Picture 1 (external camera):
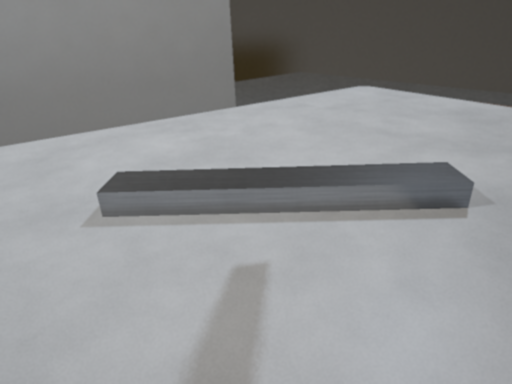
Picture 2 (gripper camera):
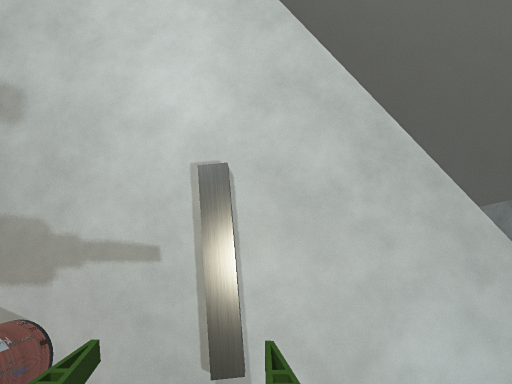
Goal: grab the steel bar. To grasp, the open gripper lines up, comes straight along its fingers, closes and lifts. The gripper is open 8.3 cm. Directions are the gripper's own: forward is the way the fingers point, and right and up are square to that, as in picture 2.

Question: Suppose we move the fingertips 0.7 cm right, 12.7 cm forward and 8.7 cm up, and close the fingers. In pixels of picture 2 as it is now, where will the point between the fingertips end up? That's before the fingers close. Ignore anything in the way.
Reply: (222, 163)

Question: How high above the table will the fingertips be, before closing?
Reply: 3.6 cm

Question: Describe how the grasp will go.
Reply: The fingers miss it, and close on air.

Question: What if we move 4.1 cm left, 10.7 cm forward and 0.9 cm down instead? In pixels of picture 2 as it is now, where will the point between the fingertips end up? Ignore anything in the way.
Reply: (164, 278)

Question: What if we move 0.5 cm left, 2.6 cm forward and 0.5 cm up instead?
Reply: (184, 313)

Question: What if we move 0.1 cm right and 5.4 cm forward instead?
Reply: (203, 298)
